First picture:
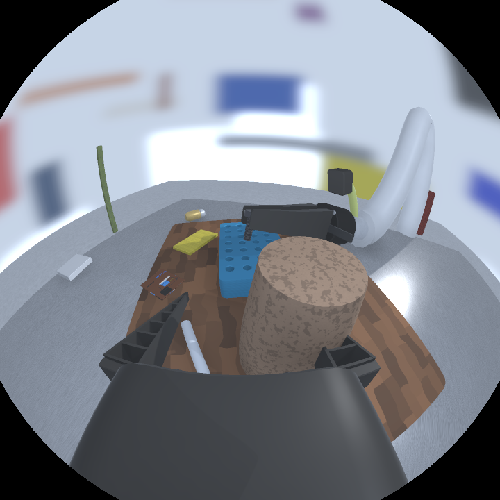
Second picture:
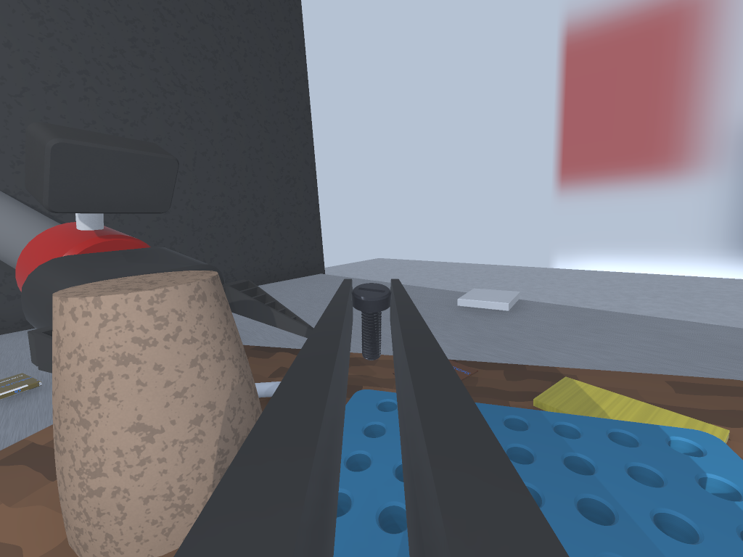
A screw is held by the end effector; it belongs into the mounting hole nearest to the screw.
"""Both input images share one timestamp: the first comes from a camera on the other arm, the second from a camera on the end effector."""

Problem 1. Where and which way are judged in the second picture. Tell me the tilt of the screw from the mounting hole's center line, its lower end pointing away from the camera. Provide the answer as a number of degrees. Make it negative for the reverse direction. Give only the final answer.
13
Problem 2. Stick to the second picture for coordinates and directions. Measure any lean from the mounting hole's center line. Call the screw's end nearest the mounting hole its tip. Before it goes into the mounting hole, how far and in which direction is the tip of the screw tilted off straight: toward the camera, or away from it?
13° away from the camera
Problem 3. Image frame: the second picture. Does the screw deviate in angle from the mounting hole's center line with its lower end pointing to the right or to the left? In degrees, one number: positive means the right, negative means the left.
-3
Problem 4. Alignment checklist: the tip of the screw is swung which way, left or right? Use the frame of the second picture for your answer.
left
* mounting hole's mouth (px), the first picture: (247, 267)
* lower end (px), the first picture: (247, 239)
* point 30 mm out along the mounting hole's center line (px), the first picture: (247, 243)
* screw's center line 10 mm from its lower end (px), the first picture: (248, 230)
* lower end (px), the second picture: (371, 355)
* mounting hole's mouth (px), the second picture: (374, 429)
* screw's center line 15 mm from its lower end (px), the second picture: (371, 323)
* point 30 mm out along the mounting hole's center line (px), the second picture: (370, 364)
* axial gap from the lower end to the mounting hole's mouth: 34.3 mm
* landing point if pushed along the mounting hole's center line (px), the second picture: (376, 429)
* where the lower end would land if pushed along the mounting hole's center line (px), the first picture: (246, 266)
